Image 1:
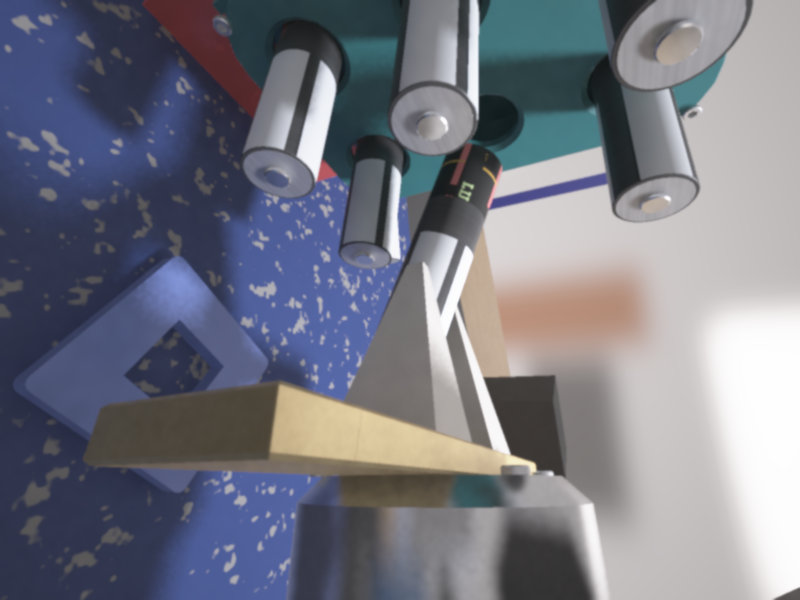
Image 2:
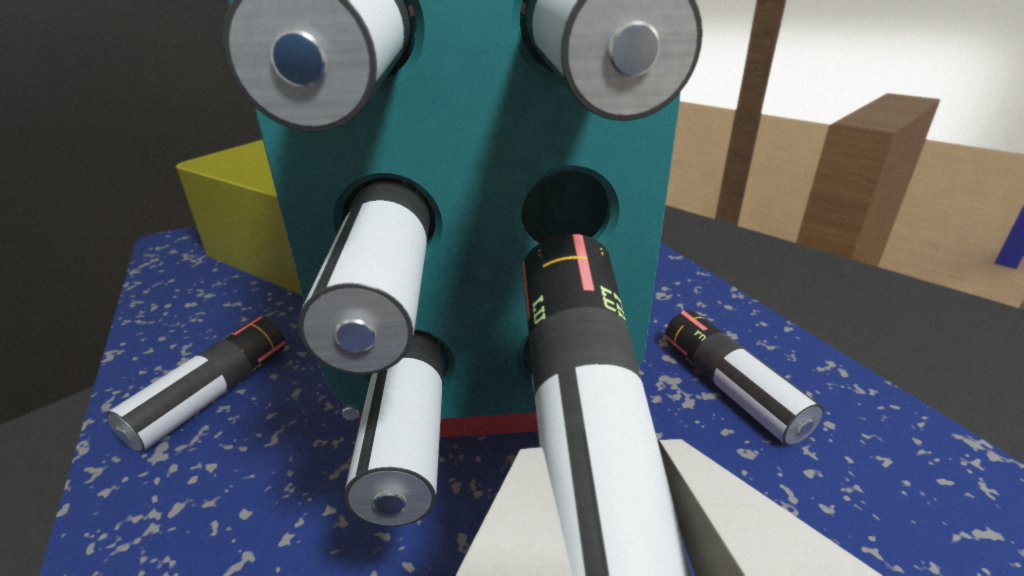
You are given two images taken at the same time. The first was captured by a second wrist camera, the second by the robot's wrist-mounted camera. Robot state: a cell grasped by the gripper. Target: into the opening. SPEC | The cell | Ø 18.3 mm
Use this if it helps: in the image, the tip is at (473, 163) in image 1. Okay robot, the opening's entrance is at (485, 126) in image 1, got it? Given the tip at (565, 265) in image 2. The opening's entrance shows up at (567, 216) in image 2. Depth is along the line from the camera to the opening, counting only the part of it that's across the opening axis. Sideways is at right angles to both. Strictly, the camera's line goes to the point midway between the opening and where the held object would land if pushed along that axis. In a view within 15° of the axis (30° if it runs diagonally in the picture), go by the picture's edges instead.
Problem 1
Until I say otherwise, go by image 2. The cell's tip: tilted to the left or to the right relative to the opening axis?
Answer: Right
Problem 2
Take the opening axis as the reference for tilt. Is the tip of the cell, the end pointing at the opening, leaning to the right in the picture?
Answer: Yes
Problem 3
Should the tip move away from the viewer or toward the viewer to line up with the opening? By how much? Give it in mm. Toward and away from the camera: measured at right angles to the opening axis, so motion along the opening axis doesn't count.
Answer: 1.9 mm toward
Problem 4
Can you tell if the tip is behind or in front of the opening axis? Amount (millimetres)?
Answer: 1.9 mm behind
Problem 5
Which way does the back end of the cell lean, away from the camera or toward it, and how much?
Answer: Away from the camera, 15.8 degrees.
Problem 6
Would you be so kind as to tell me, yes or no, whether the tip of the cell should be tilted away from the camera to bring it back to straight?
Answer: Yes
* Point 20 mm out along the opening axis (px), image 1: (486, 173)
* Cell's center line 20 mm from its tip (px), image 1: (453, 217)
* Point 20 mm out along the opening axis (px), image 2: (583, 256)
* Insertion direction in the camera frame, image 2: [-0.07, -0.51, 0.86]
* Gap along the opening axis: 17.8 mm
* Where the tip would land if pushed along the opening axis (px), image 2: (553, 229)
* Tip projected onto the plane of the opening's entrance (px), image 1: (473, 122)
